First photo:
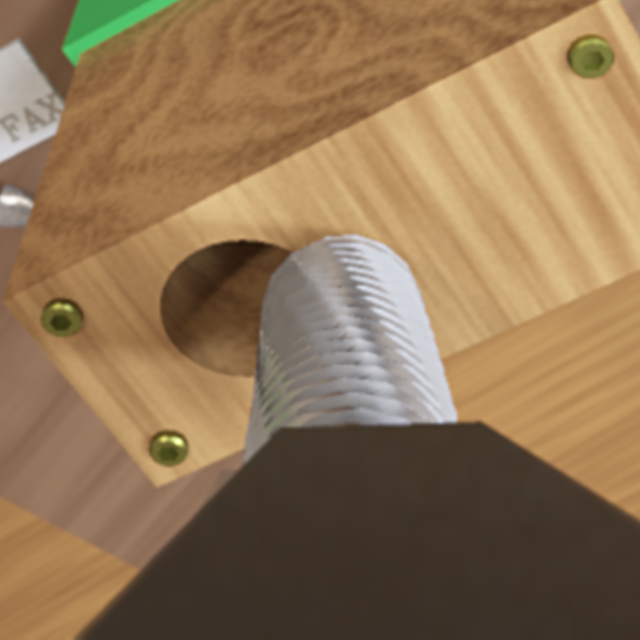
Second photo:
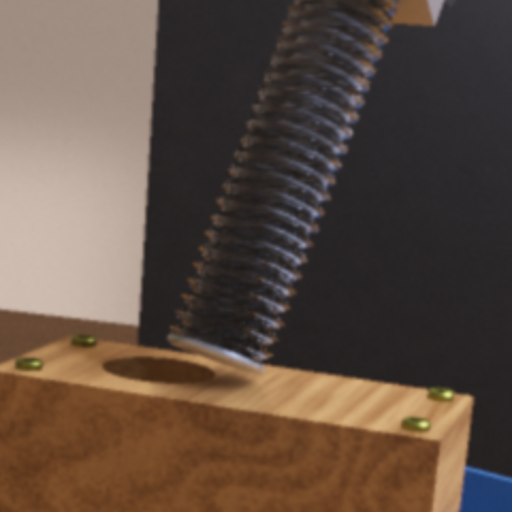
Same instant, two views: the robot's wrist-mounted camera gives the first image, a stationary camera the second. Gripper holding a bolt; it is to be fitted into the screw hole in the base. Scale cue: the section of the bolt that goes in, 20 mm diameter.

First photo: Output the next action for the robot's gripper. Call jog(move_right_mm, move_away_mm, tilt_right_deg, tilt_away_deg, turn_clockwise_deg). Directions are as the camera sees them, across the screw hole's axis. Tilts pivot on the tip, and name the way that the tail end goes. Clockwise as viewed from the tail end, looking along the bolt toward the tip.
jog(-12.2, 3.2, 1, 22, 0)
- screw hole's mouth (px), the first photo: (244, 309)
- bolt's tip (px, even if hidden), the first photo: (343, 314)
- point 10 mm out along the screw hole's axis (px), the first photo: (242, 368)
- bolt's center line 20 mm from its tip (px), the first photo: (347, 377)
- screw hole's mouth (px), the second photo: (158, 369)
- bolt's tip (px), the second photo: (215, 358)
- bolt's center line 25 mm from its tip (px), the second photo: (261, 234)
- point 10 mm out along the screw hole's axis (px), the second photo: (162, 318)
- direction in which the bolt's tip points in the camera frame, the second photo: [-0.34, 0.94, -0.05]
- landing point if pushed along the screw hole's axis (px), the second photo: (213, 382)
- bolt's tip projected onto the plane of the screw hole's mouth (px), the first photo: (341, 289)
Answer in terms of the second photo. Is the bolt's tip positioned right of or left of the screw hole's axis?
right
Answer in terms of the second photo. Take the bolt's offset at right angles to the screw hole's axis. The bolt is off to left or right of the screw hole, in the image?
Right
